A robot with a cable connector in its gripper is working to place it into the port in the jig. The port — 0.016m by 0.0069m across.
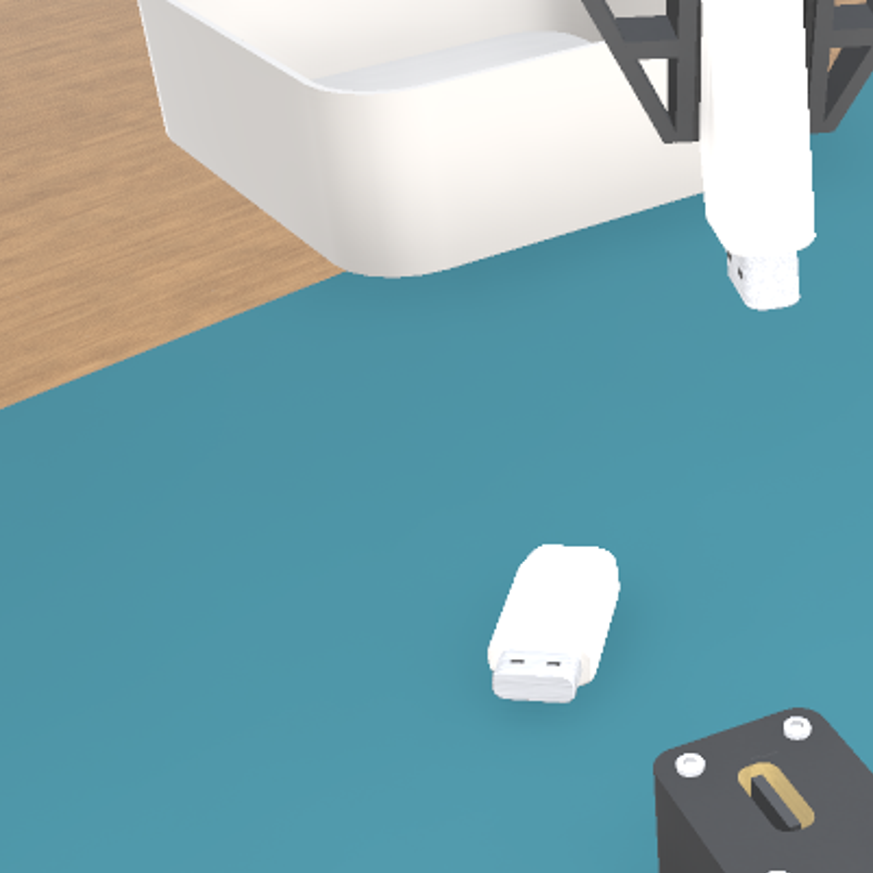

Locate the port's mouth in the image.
(775, 796)
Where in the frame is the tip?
(763, 287)
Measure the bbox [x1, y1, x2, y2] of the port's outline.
[737, 762, 814, 831]
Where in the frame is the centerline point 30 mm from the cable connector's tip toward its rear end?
(745, 35)
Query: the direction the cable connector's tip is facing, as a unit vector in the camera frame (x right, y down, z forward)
[0.09, 0.86, 0.50]
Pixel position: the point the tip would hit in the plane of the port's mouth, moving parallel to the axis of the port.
(763, 800)
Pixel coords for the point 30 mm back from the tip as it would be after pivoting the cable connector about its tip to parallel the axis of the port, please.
(763, 40)
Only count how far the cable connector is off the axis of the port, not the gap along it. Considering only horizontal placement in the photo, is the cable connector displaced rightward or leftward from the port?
It's displaced leftward.
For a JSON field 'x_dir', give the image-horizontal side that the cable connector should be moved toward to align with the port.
right
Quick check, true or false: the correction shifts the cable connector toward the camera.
False
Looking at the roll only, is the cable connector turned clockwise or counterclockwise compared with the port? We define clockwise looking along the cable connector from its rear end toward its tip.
Clockwise
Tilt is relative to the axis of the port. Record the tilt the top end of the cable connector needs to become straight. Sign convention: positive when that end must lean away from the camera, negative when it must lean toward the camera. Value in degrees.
-5°
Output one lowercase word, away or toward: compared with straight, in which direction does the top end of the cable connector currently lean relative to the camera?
away
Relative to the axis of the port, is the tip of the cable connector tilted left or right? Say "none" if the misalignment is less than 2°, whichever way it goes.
Right
